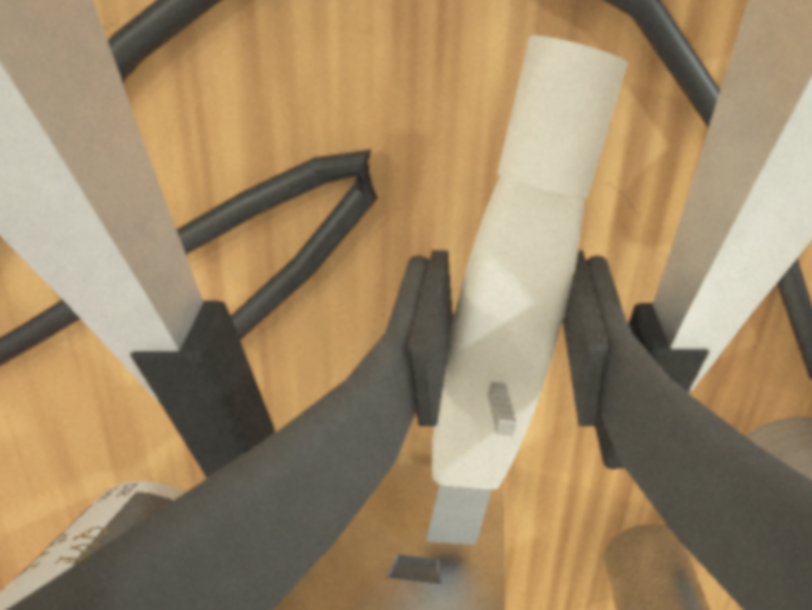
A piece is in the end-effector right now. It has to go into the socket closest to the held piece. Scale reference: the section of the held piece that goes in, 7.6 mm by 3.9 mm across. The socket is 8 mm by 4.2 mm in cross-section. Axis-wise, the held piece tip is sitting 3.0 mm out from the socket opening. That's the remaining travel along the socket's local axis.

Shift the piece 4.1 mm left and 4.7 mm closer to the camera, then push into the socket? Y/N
No. Swing the piece's back end 3° left and 3° closer to the camera, pivoting on its tip. Roll it 7° clockwise, as seen from its back end. Then make that move, and push it straight in.
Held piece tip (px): (450, 533)
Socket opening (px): (416, 568)
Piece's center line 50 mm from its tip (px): (532, 222)
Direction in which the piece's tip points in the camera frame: [-0.24, 0.91, 0.34]
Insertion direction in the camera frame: [-0.19, 0.90, 0.39]
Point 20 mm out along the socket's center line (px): (434, 463)
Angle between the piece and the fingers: 103°
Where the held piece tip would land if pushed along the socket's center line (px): (447, 547)
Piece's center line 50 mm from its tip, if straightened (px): (513, 223)
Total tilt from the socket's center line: 4°
